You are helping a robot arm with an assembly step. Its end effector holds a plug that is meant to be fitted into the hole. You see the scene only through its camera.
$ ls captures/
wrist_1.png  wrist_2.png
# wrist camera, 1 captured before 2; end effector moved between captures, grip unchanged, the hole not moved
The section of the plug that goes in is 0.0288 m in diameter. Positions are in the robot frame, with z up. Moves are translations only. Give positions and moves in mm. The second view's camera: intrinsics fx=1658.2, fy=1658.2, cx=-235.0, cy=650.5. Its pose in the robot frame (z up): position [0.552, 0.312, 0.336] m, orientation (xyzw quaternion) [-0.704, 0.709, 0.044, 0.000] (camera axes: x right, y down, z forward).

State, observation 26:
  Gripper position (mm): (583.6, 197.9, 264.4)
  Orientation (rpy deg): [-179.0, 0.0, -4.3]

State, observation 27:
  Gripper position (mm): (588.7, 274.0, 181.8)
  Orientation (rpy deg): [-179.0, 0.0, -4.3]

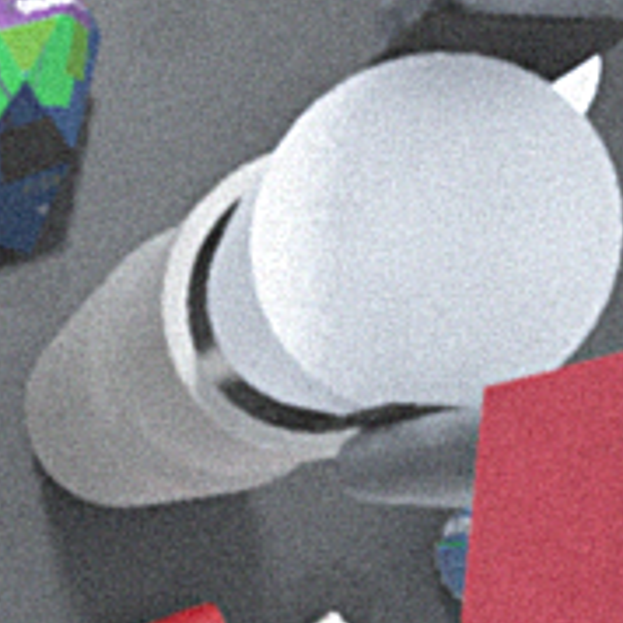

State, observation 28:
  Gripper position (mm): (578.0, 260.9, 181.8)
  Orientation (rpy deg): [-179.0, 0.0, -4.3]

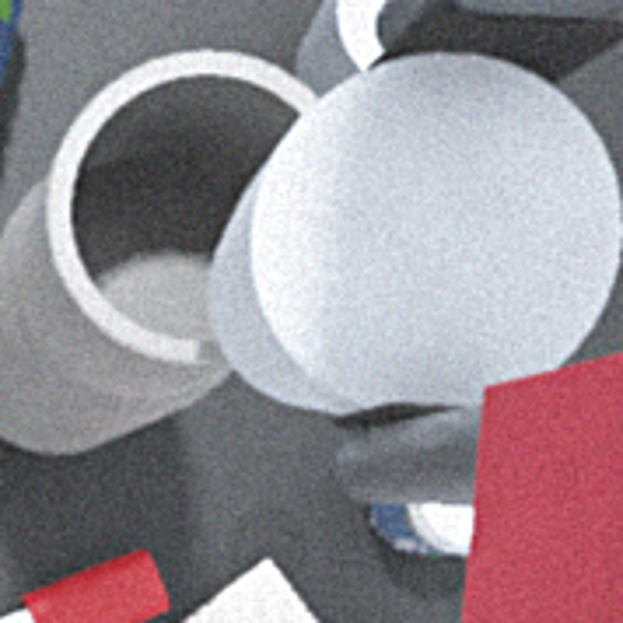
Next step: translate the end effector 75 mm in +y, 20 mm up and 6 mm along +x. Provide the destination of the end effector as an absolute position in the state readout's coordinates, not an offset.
(584.0, 335.9, 201.8)
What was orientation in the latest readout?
[-179.0, 0.0, -4.3]
